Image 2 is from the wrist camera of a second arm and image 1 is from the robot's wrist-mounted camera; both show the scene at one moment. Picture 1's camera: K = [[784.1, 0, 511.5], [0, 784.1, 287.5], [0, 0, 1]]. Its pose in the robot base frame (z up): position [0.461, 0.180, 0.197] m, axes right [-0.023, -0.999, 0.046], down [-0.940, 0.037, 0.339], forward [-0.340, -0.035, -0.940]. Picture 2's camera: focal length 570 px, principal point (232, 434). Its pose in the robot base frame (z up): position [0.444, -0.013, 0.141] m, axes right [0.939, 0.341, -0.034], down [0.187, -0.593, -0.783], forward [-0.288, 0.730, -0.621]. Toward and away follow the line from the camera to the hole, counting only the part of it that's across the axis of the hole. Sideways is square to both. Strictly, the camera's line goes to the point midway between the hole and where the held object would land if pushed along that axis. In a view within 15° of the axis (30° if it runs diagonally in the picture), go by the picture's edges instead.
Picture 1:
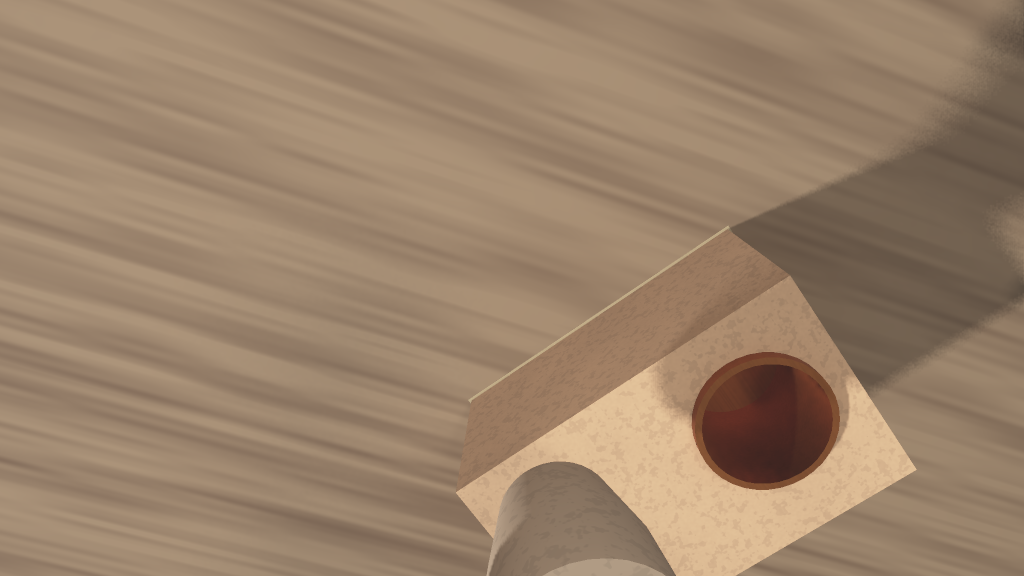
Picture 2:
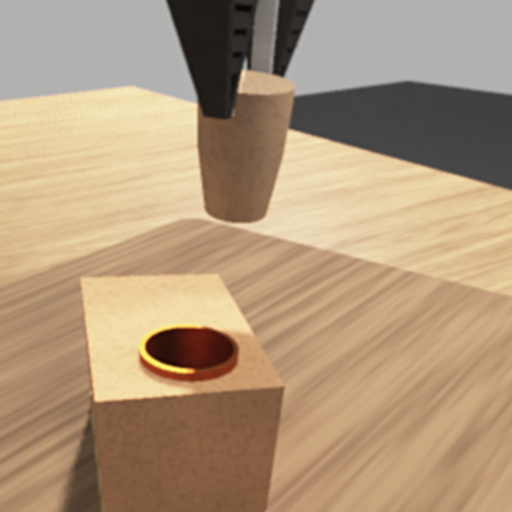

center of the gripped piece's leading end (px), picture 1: (557, 516)
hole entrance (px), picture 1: (767, 425)
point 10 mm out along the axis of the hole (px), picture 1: (782, 447)
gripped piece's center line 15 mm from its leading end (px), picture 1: (570, 563)
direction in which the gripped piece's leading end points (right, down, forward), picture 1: [-0.08, -0.21, 0.97]
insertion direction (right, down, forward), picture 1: [0.02, -0.26, 0.97]
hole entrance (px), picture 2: (189, 346)
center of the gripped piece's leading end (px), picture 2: (235, 210)
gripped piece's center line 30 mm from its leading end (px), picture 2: (244, 109)
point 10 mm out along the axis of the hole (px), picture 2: (190, 315)
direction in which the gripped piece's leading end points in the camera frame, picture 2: [-0.08, 0.73, 0.68]
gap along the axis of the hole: 28 mm
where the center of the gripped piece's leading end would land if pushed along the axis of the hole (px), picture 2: (229, 291)
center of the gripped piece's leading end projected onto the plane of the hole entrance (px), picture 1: (552, 443)

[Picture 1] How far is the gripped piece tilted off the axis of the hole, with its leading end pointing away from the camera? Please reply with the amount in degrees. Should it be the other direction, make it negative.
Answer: 1

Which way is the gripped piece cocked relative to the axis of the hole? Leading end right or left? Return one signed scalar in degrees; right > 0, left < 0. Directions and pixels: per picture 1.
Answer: -6

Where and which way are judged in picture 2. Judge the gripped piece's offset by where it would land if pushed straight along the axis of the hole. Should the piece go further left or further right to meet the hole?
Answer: left

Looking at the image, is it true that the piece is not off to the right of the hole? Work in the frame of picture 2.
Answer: No
